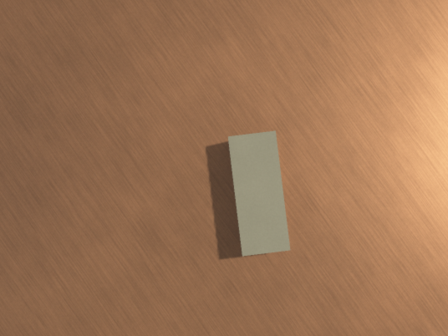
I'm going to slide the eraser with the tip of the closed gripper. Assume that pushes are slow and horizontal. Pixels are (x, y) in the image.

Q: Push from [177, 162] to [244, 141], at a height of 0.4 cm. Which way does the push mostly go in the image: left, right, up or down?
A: right

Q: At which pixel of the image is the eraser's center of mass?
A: [259, 193]

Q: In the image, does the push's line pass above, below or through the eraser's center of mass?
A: Above it

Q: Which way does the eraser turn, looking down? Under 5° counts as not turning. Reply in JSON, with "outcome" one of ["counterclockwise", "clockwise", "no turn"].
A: {"outcome": "clockwise"}
